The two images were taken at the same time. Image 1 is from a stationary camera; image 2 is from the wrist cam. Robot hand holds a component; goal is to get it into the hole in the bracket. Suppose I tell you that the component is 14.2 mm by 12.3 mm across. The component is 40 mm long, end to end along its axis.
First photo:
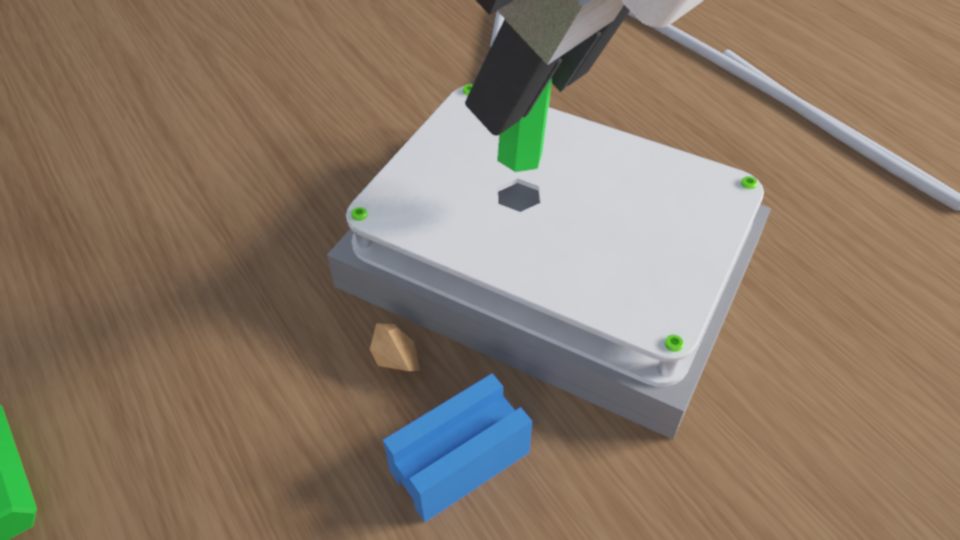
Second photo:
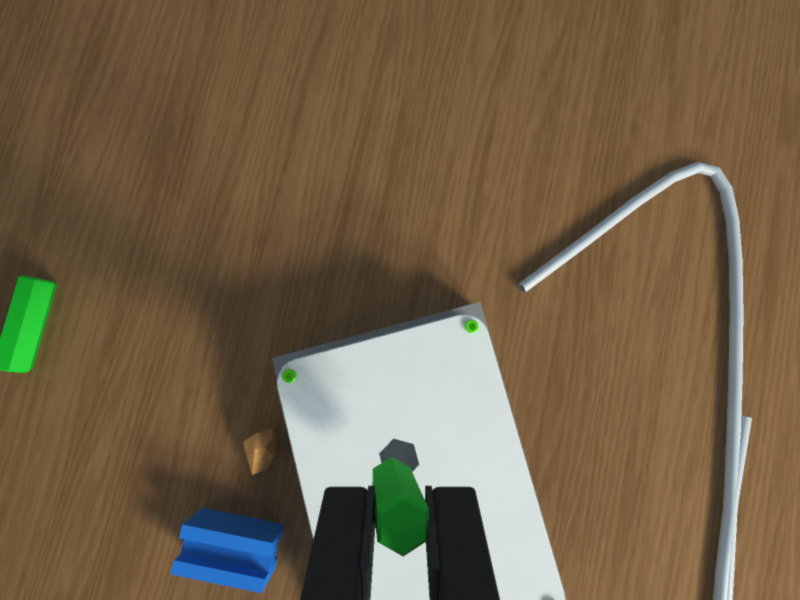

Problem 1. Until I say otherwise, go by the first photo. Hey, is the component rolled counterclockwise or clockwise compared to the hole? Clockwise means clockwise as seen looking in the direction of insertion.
clockwise

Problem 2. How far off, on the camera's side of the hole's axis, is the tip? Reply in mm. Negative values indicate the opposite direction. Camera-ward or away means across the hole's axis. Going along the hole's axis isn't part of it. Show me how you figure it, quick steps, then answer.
The first photo: tip at (519, 160), hole at (518, 194)
The second photo: tip at (391, 478), hole at (398, 459)
Let g be the gap along the axis, d the offset away from the first photo's camera, and s the offset to the right in the first photo
s ≈ -0.2 mm
In the first photo it looks 10.2 mm out along the axis: 0.71 g + 0.7 d = 10.2
In the second photo it looks 5.9 mm out along the axis: 0.23 g - 0.63 d + 0.74 s = 5.9
Solving: g = 17.5 mm, d = -3.2 mm
Answer: 3.2

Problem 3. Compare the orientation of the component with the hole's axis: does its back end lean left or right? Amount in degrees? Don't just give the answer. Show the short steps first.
Tip at (519, 160)
10 mm back along its center line: (522, 132)
If it were straight, that would be at (520, 133)
The difference has a component of 1.8 px right
At about 3.51 px/mm, that's 1.8 / 3.51 = 0.5 mm
Its back end leans asin(0.5 / 10) = 3° that way, so its tip points left
Answer: 3° right

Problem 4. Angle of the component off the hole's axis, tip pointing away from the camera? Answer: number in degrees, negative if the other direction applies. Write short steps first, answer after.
If it were straight, the component would be seen about 48° from end-on
It's seen about 52° from end-on
Its back end leans 52 - 48 = 4° farther from the camera, so its tip points closer to the camera
Answer: -4
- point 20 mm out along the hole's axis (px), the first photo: (520, 146)
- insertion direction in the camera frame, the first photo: [0.01, 0.64, 0.77]
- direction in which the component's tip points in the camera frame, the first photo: [-0.05, 0.69, 0.72]
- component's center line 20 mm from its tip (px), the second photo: (396, 499)
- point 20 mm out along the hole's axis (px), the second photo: (399, 475)
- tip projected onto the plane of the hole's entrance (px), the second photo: (391, 464)
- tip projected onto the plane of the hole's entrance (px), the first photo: (517, 201)

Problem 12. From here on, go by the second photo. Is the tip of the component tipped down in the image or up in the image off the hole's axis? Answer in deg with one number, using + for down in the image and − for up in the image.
0
